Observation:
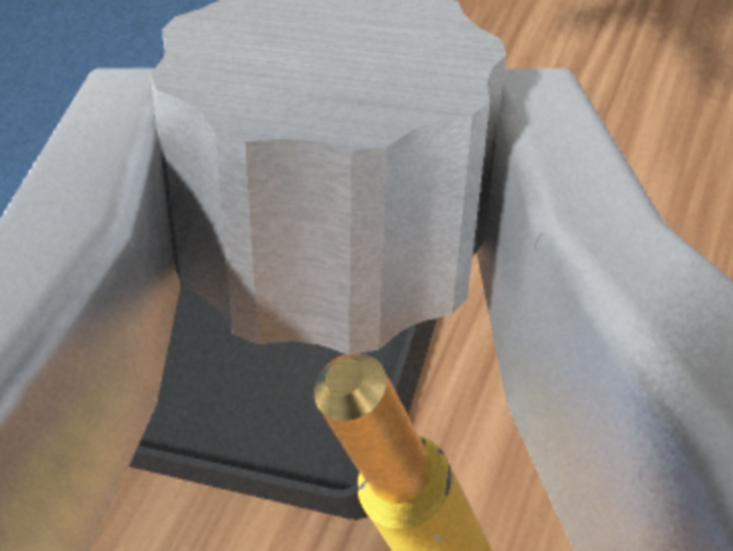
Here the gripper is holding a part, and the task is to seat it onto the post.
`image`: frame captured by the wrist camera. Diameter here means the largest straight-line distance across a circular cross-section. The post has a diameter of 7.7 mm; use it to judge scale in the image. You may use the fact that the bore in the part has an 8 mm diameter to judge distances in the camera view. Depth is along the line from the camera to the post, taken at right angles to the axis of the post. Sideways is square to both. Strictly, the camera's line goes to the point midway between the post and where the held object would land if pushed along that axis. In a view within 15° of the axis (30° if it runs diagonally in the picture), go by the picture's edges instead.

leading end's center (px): [328, 240]
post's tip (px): [344, 376]
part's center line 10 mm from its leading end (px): [328, 147]
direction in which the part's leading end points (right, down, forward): [0.00, 0.83, 0.55]
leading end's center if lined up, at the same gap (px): [281, 267]
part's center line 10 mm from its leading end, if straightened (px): [290, 164]
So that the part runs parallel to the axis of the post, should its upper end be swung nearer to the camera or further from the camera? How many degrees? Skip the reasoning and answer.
1.6 degrees nearer
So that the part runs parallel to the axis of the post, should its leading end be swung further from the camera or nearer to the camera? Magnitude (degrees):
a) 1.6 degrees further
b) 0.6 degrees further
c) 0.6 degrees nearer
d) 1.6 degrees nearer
a
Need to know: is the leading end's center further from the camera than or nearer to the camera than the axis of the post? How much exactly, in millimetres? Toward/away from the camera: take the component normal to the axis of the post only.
0.1 mm further
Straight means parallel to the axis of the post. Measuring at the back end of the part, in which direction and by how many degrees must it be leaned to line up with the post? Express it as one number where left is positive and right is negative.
+20.1°
